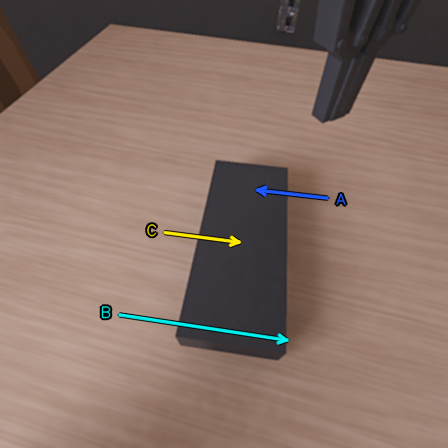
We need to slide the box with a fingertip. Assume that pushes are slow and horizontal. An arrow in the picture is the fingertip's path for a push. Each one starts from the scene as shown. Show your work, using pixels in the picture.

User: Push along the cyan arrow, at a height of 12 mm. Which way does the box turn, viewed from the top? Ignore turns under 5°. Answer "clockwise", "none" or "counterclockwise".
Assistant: Center of mass: (241, 244)
Path: (119, 314) to (286, 340)
Looking along the push, its line passes 61 mm right of the center of mass.
Pushing on the right turns it counterclockwise.
Answer: counterclockwise

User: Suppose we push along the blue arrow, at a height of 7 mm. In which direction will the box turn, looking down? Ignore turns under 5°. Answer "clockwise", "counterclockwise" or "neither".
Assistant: Center of mass: (241, 244)
Path: (327, 198) to (257, 190)
Looking along the push, its line passes 58 mm right of the center of mass.
Pushing on the right turns it counterclockwise.
Answer: counterclockwise
